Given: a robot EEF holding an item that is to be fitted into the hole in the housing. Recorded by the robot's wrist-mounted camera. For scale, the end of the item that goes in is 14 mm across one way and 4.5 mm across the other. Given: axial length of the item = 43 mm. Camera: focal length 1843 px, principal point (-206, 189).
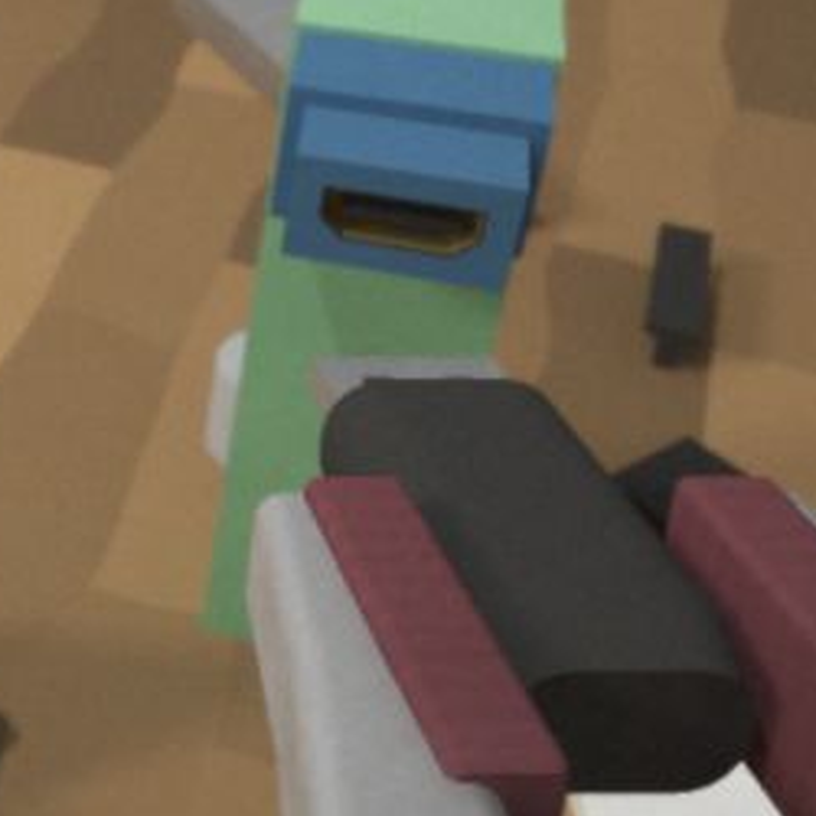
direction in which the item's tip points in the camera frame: [0.00, -0.37, 0.93]
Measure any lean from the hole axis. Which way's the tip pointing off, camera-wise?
Away from the camera.
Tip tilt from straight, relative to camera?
10° away from the camera.
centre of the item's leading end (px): (397, 381)
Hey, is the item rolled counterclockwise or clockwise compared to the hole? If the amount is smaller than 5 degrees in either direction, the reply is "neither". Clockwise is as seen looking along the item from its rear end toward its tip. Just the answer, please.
neither
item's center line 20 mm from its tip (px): (486, 516)
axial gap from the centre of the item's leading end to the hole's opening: 36.4 mm
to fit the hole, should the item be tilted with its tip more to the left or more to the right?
right
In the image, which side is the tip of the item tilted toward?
Left
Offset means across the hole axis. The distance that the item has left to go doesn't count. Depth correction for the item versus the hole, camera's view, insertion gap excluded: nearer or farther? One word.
farther
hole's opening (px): (400, 223)
